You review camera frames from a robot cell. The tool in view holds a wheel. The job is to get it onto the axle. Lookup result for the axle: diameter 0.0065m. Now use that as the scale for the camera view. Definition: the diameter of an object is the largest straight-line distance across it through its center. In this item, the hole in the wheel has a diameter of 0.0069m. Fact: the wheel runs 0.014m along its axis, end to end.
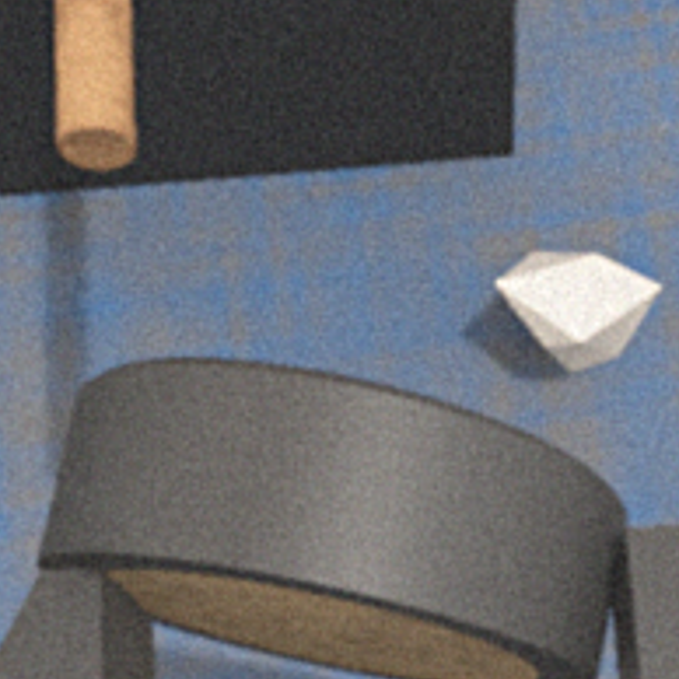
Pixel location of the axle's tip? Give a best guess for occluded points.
[96, 148]
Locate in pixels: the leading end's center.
[356, 464]
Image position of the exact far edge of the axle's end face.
[100, 169]
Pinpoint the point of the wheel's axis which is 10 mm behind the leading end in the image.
[331, 582]
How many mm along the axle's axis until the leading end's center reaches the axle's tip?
31.3 mm
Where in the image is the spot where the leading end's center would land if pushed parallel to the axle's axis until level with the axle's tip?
[337, 114]
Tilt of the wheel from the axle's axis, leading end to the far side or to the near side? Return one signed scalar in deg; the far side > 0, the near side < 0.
-6
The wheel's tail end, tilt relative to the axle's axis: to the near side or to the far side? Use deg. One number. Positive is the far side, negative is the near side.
6
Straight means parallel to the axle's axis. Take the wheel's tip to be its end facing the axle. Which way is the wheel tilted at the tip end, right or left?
Right
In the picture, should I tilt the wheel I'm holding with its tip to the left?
Yes
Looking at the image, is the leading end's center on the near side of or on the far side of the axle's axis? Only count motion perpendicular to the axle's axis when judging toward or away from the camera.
Near side
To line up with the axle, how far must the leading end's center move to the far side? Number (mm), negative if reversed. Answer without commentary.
5.8
